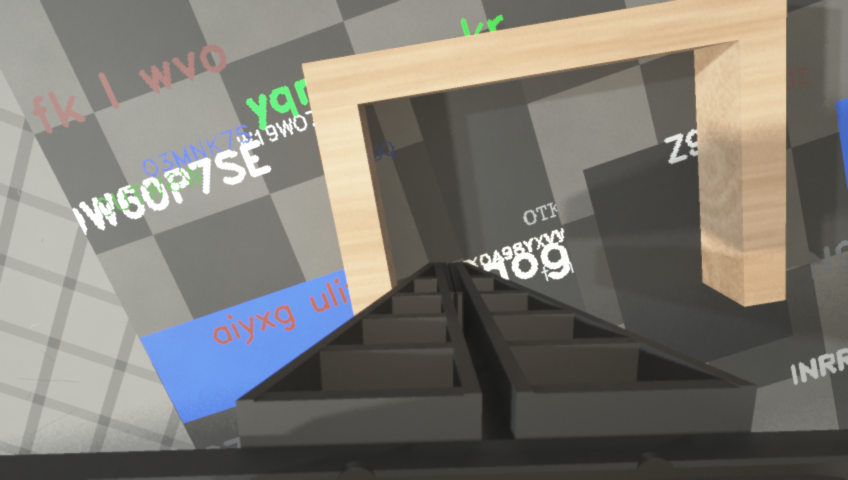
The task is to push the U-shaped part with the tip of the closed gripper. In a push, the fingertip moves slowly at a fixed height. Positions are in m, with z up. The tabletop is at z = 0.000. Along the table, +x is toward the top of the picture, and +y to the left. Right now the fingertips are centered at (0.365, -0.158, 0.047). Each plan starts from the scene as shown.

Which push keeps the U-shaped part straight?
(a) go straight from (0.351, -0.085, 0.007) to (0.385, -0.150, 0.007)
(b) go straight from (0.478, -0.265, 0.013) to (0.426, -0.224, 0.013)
(a)
